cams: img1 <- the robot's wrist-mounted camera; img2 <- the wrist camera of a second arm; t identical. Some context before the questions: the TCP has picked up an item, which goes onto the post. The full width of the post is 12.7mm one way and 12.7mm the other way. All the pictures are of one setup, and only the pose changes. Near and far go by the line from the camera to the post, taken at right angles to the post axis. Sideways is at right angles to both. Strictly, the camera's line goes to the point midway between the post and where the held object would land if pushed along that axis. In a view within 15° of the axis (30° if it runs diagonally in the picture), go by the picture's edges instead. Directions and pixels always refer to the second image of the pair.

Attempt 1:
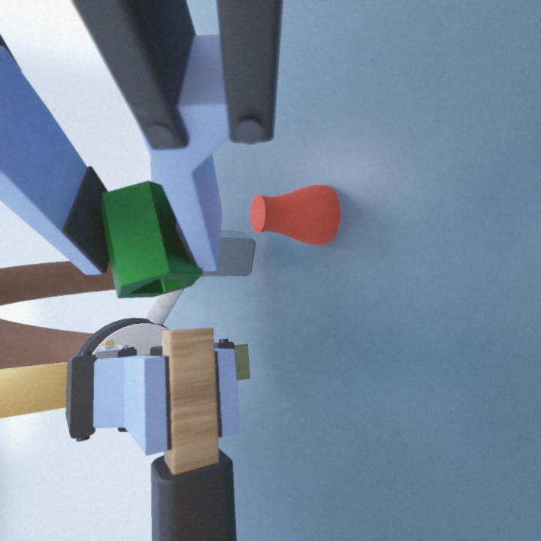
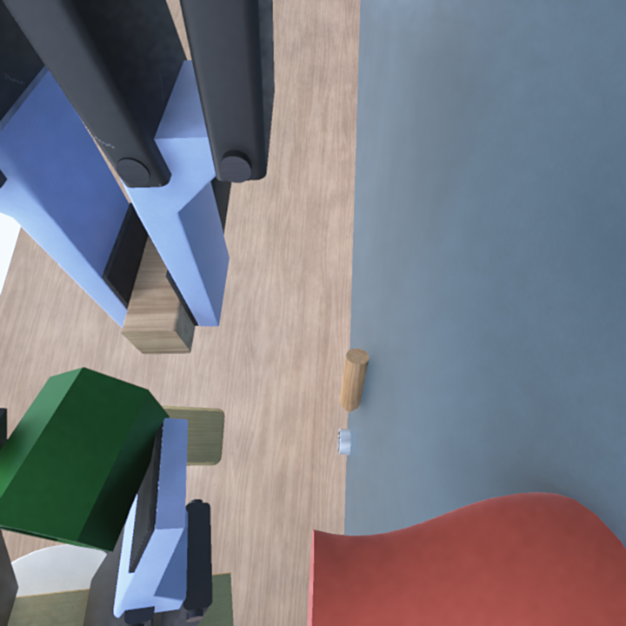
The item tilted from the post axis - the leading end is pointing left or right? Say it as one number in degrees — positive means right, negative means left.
12
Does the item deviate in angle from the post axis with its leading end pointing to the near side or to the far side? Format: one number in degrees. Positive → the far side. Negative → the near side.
3
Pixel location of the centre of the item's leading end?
[113, 396]

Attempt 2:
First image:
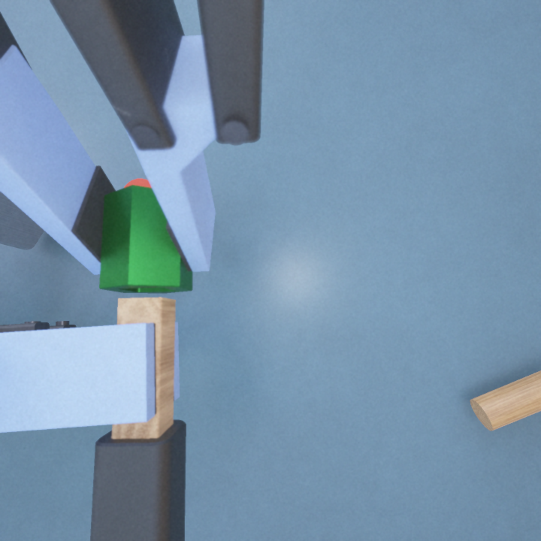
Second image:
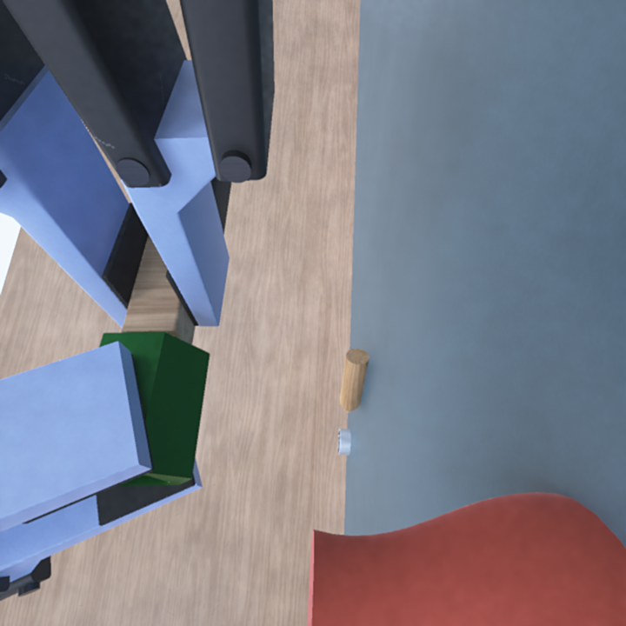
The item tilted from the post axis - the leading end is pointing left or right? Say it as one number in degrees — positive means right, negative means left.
0
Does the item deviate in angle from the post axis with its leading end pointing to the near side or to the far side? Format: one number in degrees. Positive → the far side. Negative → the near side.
0
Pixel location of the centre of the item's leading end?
[155, 353]

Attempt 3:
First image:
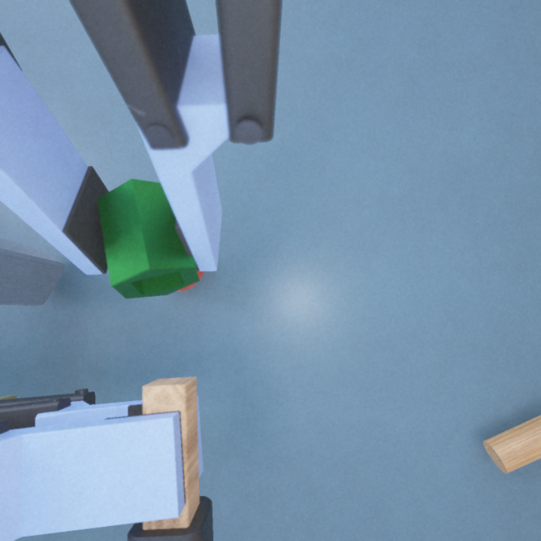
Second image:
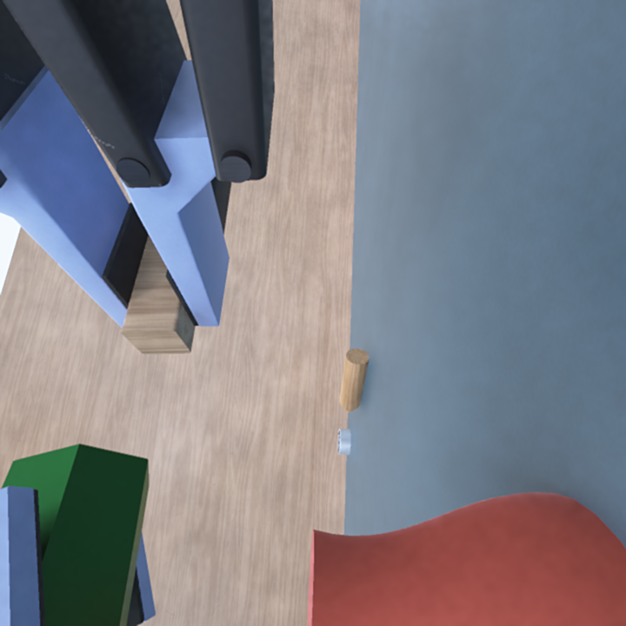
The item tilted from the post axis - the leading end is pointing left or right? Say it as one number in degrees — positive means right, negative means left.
0
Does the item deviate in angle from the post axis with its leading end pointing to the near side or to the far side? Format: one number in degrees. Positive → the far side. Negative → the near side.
16
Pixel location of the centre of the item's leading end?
[88, 472]

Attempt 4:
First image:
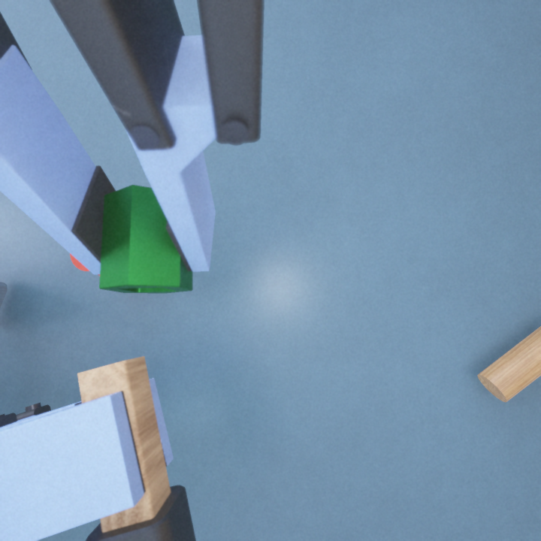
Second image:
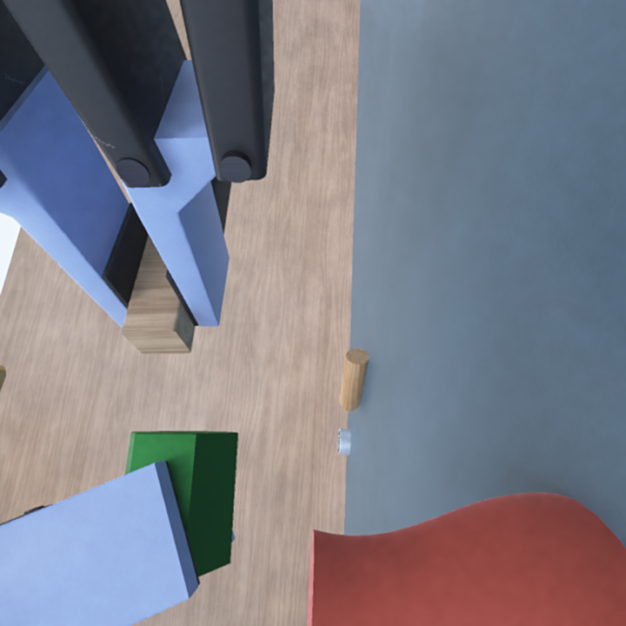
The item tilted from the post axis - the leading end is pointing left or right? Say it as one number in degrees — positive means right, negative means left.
-4
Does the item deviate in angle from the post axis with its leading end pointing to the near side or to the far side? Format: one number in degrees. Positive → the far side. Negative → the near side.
-13
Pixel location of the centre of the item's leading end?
[184, 431]
